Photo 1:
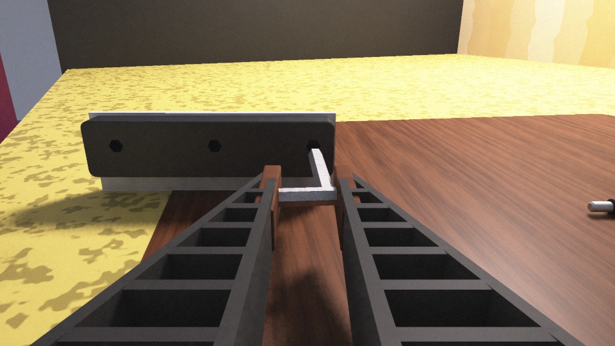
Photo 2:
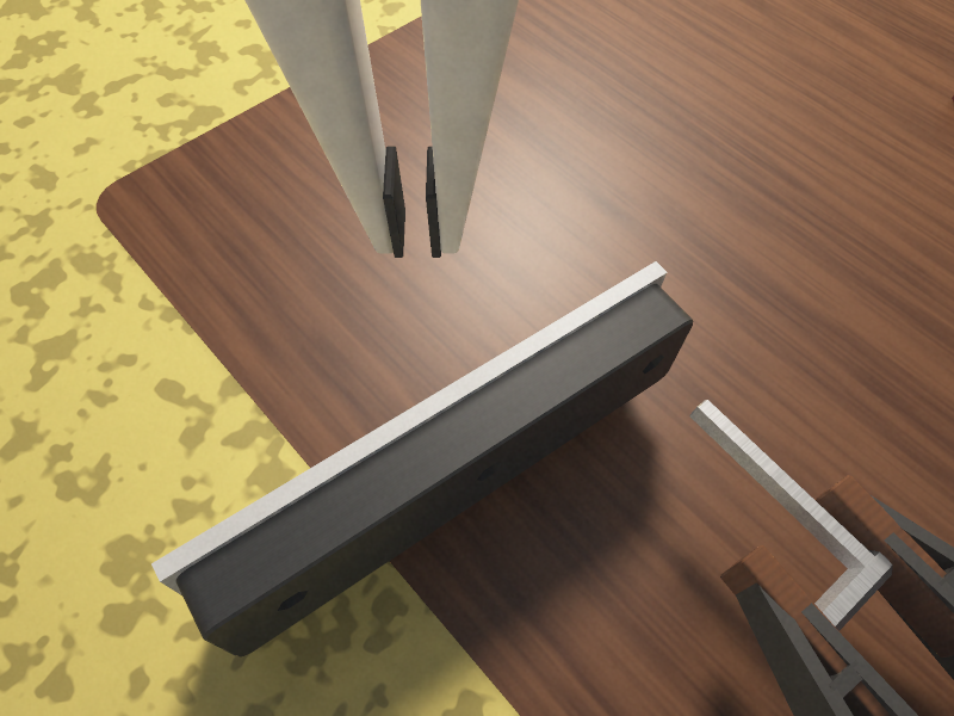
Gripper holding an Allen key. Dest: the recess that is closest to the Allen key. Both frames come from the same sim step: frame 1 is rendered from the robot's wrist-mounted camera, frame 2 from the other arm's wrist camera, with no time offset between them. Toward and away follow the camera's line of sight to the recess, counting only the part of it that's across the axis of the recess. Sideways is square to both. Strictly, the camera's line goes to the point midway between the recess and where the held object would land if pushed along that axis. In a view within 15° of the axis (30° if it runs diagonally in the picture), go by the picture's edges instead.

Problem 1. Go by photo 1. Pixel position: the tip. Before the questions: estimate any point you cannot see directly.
x=315, y=154

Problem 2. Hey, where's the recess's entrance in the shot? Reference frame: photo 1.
x=313, y=146

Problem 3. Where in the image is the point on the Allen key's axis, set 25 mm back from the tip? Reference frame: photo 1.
x=319, y=171

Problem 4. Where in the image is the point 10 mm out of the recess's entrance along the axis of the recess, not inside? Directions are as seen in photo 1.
x=313, y=151

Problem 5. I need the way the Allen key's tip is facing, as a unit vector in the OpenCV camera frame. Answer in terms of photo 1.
[-0.07, -0.35, 0.94]

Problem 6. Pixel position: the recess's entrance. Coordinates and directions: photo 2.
x=653, y=364

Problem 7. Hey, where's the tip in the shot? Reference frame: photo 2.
x=698, y=407

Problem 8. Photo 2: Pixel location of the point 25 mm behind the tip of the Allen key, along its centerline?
x=775, y=480

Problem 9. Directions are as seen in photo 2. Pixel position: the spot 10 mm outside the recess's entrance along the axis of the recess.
x=679, y=392

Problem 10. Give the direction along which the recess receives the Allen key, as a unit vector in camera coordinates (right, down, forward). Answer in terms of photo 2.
[-0.57, -0.72, 0.40]

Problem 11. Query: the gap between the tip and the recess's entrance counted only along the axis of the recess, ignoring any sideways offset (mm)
16.3

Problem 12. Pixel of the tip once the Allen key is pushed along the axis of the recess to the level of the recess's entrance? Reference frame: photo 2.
x=655, y=361

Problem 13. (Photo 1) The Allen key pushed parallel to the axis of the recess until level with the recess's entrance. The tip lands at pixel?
x=314, y=145

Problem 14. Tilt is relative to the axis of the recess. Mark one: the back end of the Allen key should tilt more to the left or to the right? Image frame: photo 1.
left
